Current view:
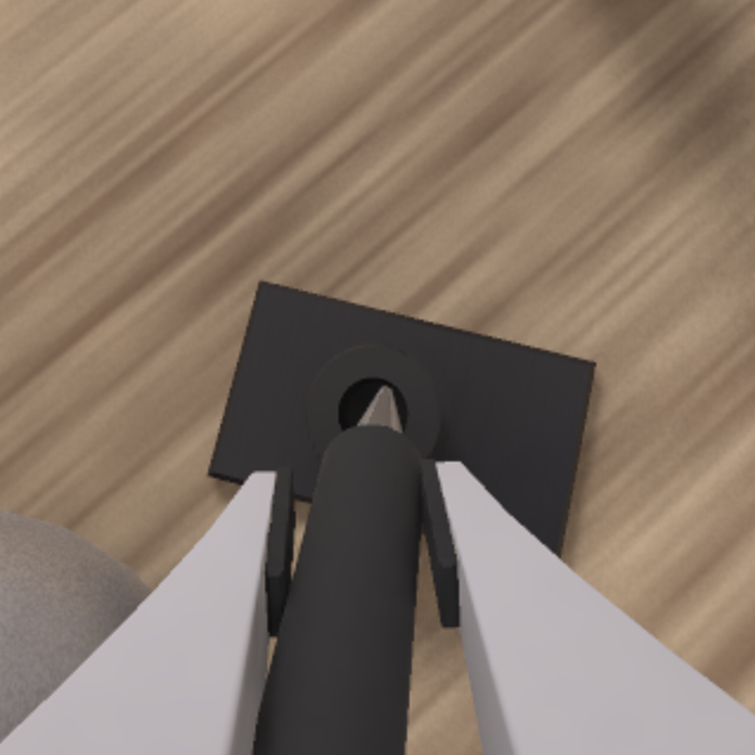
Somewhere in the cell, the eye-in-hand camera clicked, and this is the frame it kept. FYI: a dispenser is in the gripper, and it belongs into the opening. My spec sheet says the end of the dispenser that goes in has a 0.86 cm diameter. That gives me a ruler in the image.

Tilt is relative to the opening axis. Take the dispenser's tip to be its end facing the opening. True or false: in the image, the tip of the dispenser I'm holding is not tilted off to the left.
True

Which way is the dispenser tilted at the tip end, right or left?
Right

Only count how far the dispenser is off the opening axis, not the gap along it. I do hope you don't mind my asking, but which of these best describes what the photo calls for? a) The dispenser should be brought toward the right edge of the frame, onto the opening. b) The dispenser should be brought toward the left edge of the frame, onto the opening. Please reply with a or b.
b

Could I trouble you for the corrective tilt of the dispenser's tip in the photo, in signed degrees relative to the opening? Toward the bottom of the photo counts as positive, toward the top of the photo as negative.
+27°

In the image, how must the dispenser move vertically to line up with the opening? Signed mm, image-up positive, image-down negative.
-2.6 mm

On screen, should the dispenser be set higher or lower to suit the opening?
lower
